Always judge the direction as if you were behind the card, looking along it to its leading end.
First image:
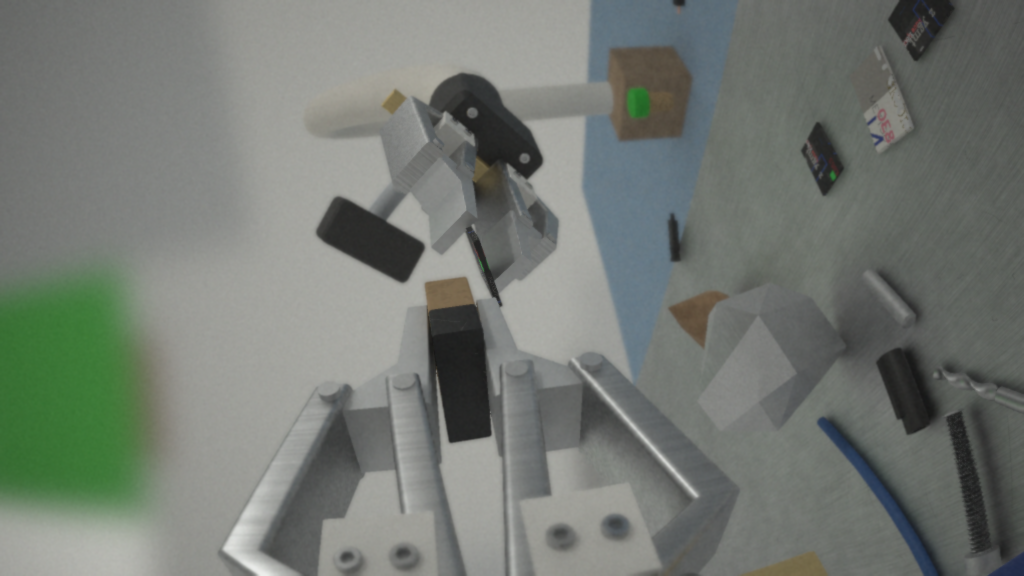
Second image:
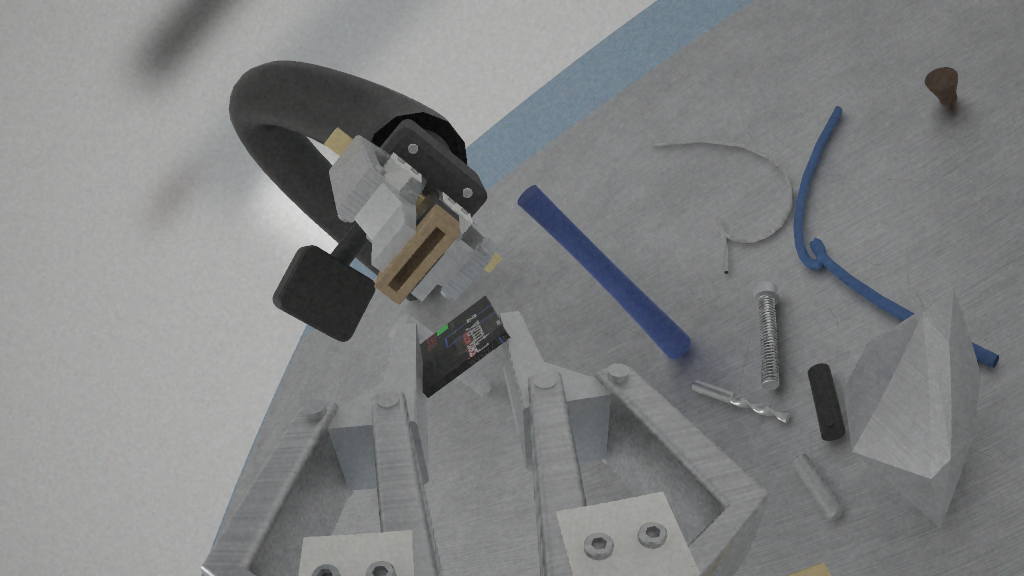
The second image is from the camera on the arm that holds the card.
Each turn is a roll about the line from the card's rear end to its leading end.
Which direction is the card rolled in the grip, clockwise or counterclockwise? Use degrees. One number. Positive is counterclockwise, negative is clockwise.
30

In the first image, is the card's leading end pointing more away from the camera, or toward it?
Toward

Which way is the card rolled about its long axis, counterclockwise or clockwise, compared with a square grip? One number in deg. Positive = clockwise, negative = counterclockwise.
-30
